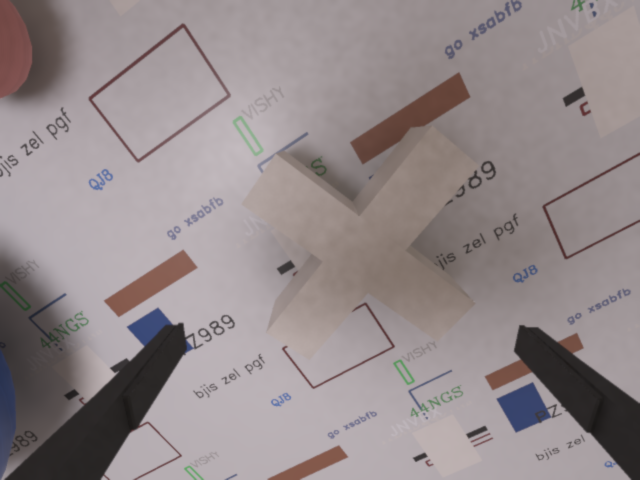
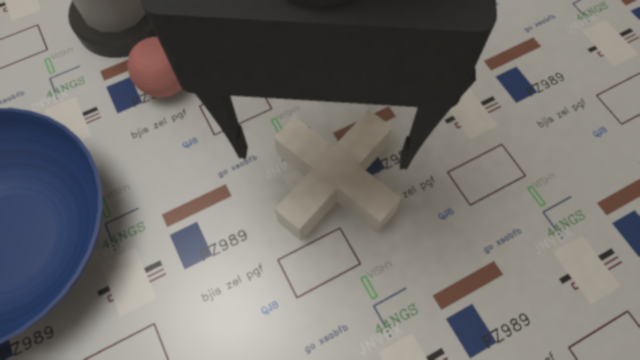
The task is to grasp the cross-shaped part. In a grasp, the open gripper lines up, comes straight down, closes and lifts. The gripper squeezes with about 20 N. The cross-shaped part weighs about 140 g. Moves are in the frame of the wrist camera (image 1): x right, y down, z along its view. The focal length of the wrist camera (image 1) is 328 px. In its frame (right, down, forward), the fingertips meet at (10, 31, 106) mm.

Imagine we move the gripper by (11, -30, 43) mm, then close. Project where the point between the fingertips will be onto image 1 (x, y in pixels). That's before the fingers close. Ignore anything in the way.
(366, 243)

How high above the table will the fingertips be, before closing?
22 mm

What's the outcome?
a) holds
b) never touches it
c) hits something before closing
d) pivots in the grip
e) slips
a
